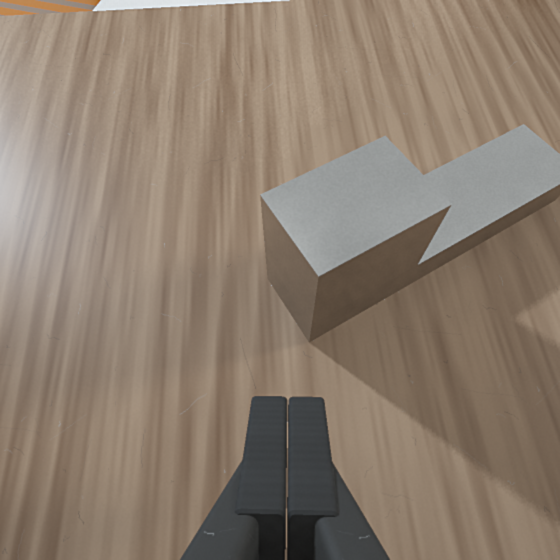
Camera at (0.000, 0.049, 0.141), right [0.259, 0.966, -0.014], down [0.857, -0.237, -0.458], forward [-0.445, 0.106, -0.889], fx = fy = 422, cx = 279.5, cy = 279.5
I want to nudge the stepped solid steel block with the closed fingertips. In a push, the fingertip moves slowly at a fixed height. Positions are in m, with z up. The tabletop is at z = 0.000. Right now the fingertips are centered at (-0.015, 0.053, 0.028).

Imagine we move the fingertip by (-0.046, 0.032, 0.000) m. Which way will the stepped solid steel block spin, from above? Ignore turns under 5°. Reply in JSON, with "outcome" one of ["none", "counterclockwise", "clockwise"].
{"outcome": "clockwise"}
